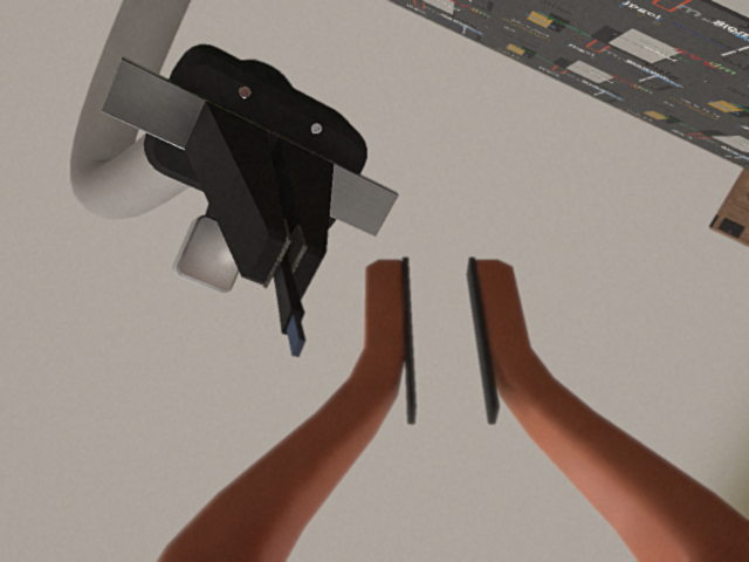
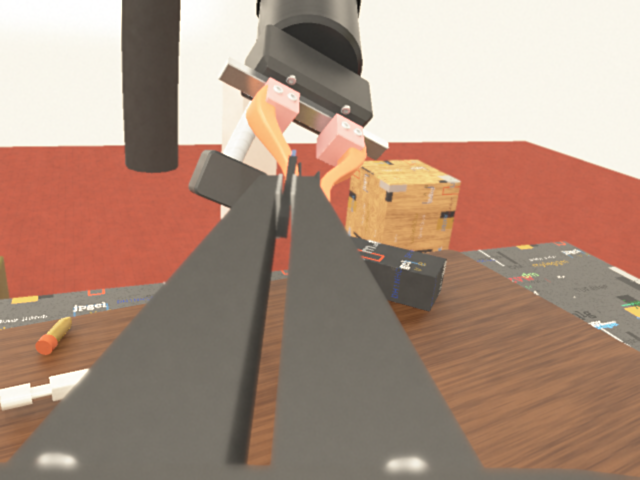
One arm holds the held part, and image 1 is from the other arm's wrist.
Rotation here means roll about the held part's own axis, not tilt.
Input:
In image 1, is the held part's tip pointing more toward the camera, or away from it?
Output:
toward

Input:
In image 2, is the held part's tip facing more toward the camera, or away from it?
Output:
away
